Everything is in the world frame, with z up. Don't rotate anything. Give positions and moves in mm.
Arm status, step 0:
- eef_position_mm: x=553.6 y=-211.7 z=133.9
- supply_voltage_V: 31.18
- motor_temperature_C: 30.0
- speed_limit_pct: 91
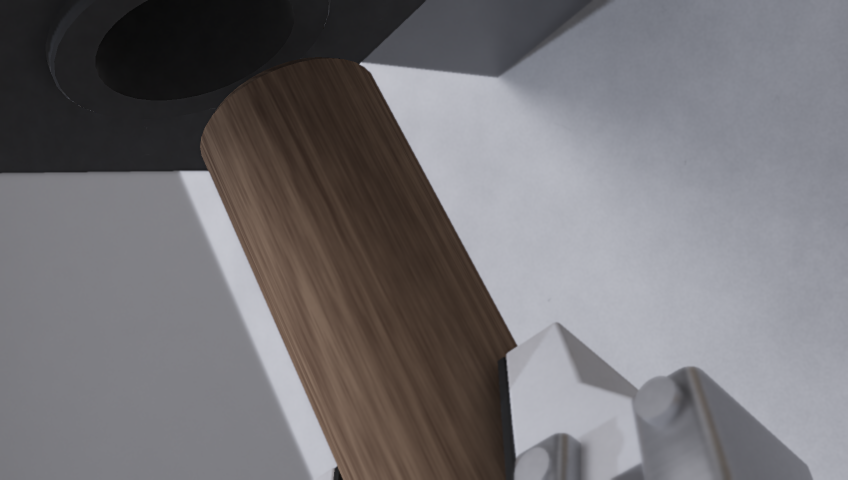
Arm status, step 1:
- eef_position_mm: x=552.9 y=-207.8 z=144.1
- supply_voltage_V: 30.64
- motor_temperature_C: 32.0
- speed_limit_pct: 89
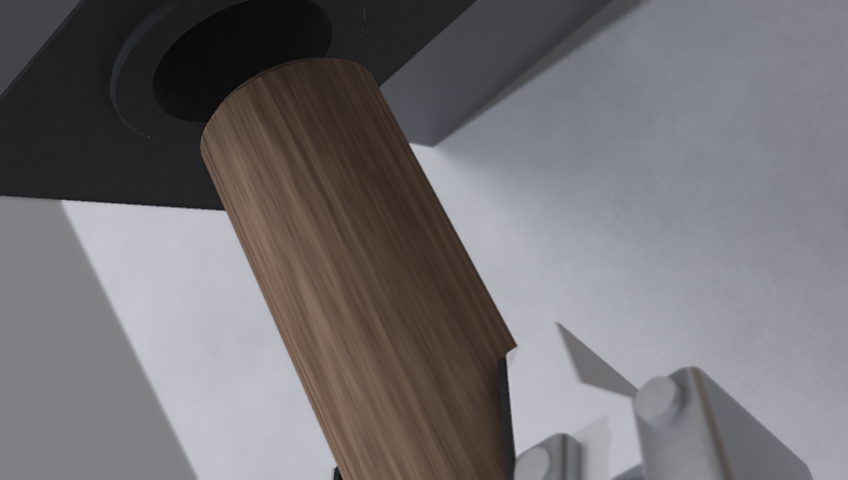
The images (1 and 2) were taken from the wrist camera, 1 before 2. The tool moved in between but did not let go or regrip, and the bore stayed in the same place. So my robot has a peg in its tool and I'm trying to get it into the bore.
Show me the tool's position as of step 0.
x=553.6 y=-211.7 z=133.9
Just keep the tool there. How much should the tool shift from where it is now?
x=0.0 y=0.0 z=0.0
